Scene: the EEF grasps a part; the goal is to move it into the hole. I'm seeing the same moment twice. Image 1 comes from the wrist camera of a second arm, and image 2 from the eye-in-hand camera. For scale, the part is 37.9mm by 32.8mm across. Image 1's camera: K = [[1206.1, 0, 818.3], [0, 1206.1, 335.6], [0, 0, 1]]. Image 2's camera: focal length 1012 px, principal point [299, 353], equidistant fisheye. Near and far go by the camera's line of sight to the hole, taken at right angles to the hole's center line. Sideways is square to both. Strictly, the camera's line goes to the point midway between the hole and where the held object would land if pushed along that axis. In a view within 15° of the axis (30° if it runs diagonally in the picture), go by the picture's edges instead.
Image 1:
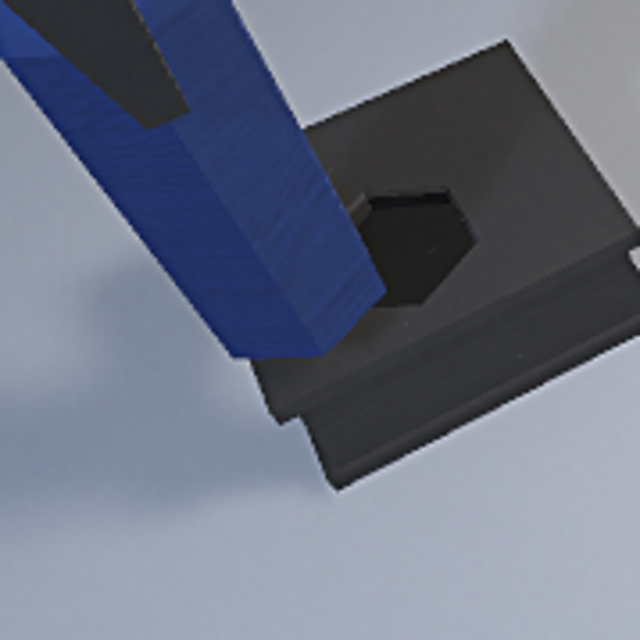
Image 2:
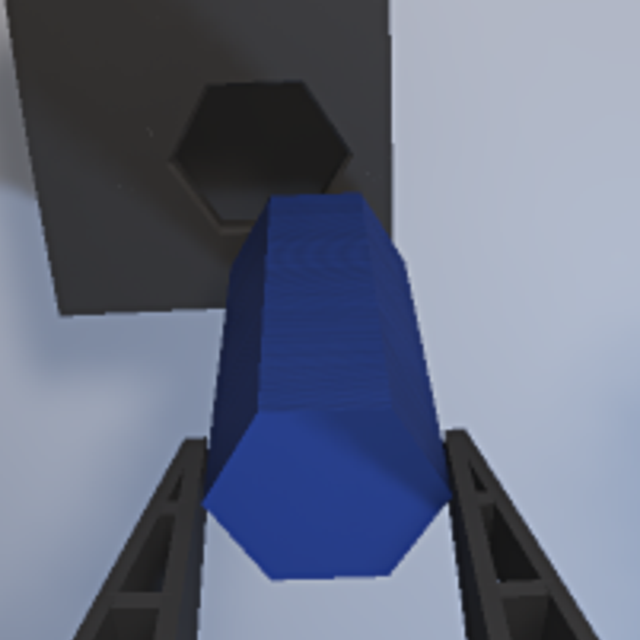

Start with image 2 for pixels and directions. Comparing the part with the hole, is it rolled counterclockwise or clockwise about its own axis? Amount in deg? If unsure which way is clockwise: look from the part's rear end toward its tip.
clockwise, 1 degree

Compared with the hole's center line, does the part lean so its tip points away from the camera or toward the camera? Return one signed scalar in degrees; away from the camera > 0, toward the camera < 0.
2

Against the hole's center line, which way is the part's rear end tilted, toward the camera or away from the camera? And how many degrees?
toward, 2 degrees

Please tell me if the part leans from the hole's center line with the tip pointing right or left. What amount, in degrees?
0 degrees

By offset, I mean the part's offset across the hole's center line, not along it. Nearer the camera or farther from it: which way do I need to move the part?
Nearer the camera.

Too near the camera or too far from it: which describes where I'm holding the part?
Too far from it.
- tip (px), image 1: [298, 294]
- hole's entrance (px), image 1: [391, 246]
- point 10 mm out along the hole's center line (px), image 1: [374, 217]
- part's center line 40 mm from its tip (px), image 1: [212, 161]
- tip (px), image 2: [317, 264]
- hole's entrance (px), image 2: [259, 159]
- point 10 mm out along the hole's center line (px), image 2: [257, 177]
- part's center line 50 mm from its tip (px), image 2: [323, 392]
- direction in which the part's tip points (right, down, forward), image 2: [0.00, -0.52, 0.85]
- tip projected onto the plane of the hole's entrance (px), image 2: [317, 243]
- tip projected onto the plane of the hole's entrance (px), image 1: [318, 322]

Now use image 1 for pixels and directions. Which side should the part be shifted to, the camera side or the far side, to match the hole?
The far side, 9.9 mm.
